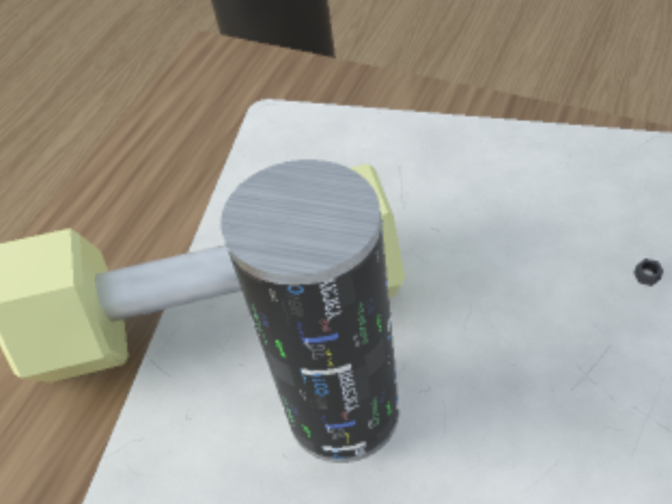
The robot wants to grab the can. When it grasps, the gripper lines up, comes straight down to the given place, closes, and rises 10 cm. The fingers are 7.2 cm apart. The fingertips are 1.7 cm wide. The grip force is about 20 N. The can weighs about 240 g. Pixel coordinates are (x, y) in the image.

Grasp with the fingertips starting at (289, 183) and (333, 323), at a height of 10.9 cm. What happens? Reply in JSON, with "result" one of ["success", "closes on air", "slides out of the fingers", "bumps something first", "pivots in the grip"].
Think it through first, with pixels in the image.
Way in: clear.
The fingers overlap it by 2.5 cm from their tips.
Width at the pads: 5.4 cm
Once gripped, the pads press on it head-on.
Weight: about 240 g
Center of mass: (326, 332), 0.1 cm horizontally from the middle of where it's gripped
The pads can hold that.
Answer: {"result": "success"}
